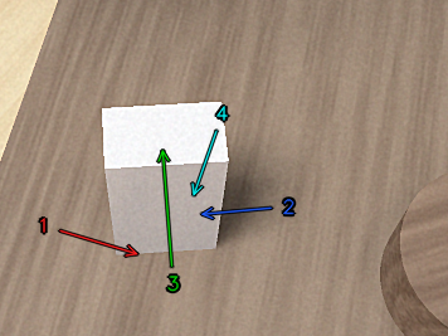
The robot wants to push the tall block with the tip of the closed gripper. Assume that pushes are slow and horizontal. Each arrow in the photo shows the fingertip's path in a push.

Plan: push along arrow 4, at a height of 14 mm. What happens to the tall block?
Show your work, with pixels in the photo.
The push goes from [216, 130] to [193, 194].
In the photo, it goes mostly down.
The center of mass is at [164, 185]. Projected to the push's height, it's at [164, 209].
The push's line passes right of the center of mass.
Pushing down, right of the center of mass, turns it clockwise.
Answer: It slides, and turns clockwise by about 25° (seen from above).
